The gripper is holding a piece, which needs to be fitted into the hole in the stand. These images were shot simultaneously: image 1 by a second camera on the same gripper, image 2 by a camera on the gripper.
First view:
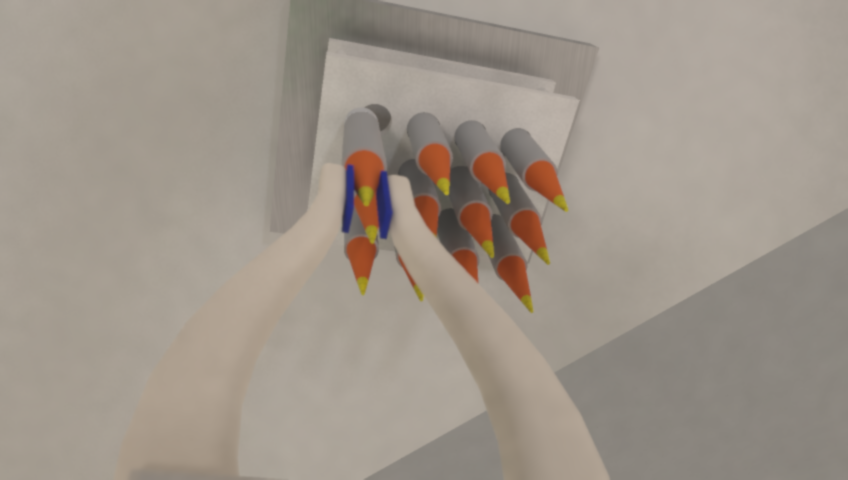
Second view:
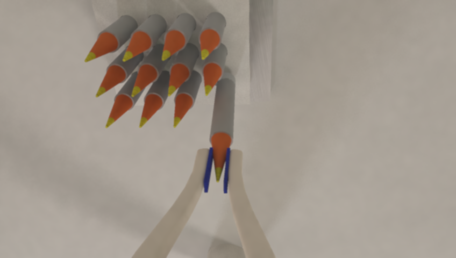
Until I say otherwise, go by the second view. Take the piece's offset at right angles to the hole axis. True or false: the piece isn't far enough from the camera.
True

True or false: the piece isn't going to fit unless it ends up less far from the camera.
False

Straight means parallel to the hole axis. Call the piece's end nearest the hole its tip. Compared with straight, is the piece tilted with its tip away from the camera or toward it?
It's tilted with its tip toward the camera.

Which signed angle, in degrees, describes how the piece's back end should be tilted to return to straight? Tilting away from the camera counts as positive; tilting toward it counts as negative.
-5°

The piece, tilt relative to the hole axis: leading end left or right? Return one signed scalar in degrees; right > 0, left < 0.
-2

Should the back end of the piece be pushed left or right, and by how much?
Left, 2°
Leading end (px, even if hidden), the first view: (361, 123)
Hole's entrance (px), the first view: (374, 120)
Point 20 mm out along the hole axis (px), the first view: (376, 136)
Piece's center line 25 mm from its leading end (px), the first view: (362, 138)
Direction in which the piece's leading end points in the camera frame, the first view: [-0.11, -0.38, 0.92]
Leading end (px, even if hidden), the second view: (226, 80)
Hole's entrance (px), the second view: (219, 78)
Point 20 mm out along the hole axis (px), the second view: (217, 90)
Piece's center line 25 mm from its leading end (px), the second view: (224, 99)
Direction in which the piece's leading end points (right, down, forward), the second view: [0.04, -0.63, 0.77]
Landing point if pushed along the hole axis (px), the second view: (226, 77)
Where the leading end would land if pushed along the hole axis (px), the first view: (361, 120)

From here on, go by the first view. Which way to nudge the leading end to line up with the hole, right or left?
Right
